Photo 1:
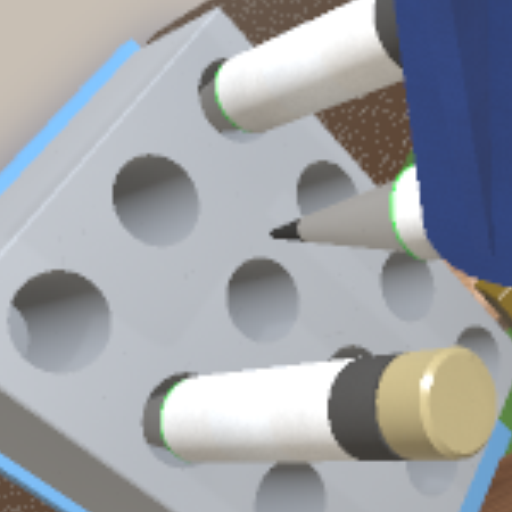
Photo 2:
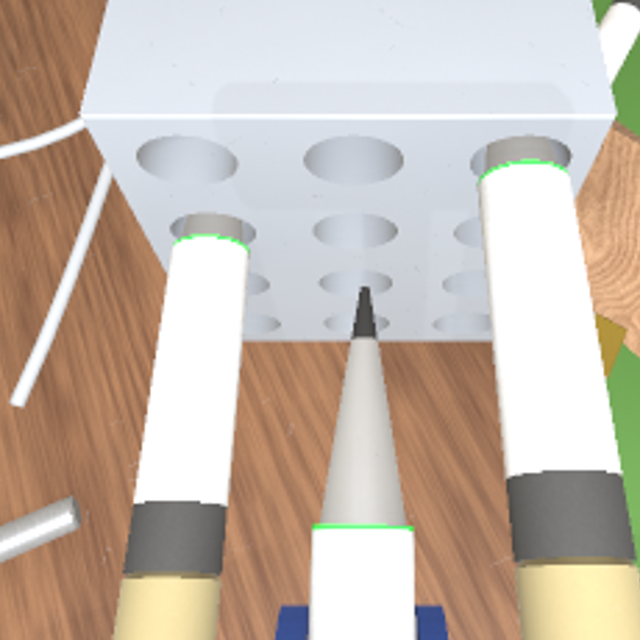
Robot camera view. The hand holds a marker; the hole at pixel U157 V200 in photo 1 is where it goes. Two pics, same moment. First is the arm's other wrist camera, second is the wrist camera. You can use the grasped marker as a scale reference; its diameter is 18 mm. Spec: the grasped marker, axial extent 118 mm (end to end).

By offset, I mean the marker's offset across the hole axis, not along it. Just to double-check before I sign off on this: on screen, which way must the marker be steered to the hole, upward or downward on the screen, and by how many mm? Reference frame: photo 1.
Upward, 13.8 mm

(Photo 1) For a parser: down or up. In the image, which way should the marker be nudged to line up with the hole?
up

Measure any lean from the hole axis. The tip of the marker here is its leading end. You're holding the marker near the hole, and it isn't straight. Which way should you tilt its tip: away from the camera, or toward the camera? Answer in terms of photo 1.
away

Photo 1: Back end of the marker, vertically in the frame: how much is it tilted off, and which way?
4°, down

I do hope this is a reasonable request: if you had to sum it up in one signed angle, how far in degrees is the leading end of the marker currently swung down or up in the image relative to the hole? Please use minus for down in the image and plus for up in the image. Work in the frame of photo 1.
+4°

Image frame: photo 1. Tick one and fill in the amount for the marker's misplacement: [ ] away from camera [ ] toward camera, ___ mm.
Away from camera, 11.2 mm

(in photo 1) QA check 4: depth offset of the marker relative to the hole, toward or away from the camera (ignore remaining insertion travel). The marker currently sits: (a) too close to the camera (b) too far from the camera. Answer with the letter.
b

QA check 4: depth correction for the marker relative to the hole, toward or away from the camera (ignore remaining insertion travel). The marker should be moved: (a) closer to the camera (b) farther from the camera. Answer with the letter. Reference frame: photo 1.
a
